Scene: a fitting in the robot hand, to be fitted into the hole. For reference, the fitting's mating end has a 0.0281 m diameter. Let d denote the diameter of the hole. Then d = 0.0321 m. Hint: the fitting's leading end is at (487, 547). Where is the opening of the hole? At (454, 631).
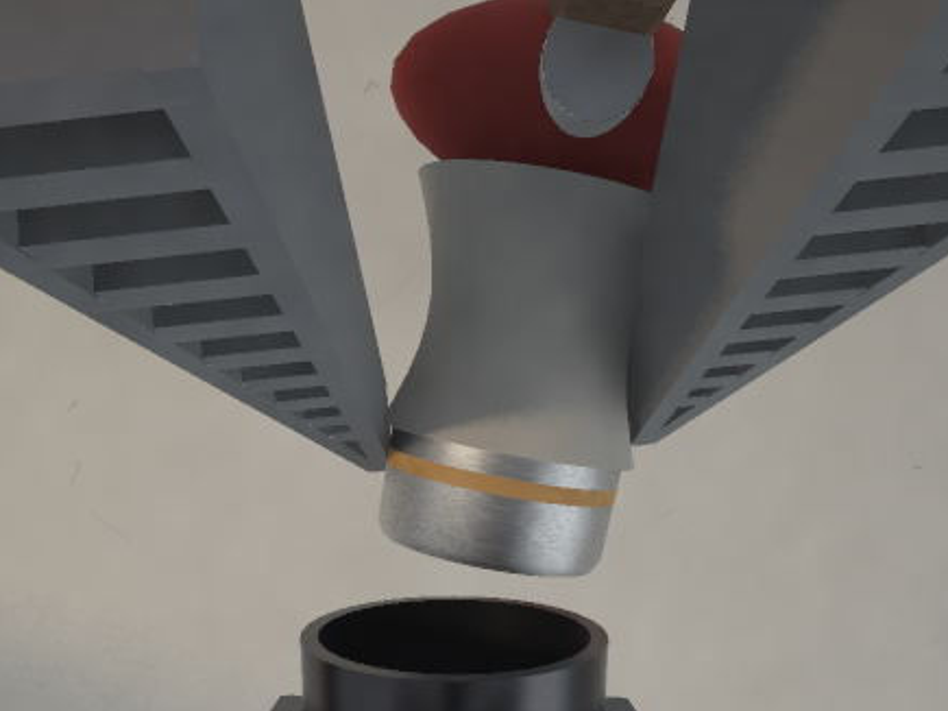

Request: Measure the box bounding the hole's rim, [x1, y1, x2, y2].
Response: [317, 599, 590, 674]
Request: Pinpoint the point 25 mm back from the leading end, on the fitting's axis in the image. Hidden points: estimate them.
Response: (527, 339)
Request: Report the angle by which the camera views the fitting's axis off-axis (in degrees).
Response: 80
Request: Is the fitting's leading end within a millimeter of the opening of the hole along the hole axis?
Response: no
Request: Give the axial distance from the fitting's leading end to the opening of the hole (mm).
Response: 8.4
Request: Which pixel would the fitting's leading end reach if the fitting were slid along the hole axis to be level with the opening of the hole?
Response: (486, 612)
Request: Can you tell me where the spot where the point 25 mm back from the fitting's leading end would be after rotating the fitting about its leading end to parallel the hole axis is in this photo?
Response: (490, 336)
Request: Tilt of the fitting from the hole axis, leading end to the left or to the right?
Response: left
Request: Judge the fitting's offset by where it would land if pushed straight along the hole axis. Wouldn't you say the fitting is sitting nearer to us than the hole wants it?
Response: No
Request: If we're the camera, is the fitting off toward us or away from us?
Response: away from us
